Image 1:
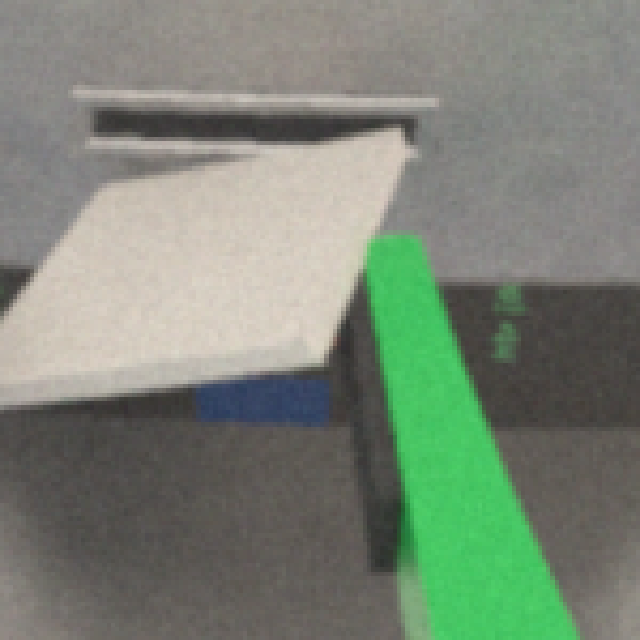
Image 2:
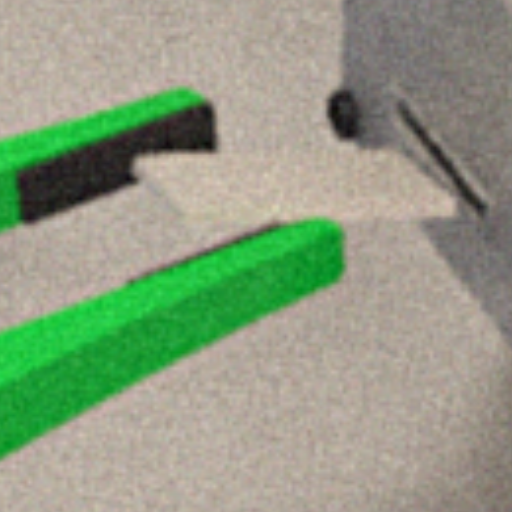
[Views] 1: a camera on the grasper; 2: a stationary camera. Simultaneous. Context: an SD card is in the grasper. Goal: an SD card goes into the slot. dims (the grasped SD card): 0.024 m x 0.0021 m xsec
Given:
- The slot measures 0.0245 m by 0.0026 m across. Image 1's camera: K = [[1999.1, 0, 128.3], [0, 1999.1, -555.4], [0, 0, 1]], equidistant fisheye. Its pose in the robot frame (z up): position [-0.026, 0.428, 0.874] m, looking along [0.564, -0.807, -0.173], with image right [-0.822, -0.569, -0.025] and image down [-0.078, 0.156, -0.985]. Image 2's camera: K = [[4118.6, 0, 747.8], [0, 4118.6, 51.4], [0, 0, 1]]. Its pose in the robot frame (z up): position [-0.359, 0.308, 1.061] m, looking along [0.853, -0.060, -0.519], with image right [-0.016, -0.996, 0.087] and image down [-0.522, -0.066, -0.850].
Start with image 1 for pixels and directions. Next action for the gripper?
Swing the SD card's rear end 10° right and 5° away from the camera, pivoting on its leading end. Roll it 18° clockwise, as seen from its rear end. Move the SD card 2.3 mm toward the camera. Then guide it straight in.
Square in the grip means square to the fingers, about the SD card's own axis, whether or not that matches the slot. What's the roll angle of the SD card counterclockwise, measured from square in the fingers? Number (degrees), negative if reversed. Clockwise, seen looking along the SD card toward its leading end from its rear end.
16
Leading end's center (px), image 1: (252, 170)
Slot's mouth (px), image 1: (251, 132)
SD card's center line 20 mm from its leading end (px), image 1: (182, 291)
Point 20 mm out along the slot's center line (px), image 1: (227, 277)
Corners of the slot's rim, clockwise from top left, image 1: (90, 111), (415, 121), (414, 150), (91, 140)
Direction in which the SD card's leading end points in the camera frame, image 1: [0.29, -0.07, 0.96]
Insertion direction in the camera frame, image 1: [0.13, -0.17, 0.98]
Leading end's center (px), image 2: (425, 181)
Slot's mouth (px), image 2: (438, 161)
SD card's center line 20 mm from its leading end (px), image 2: (258, 186)
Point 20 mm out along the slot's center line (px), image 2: (278, 194)
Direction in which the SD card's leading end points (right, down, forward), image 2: [0.93, -0.01, 0.37]
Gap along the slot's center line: 1.6 mm
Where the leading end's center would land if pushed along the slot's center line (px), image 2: (437, 179)
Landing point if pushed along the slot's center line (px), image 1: (254, 159)
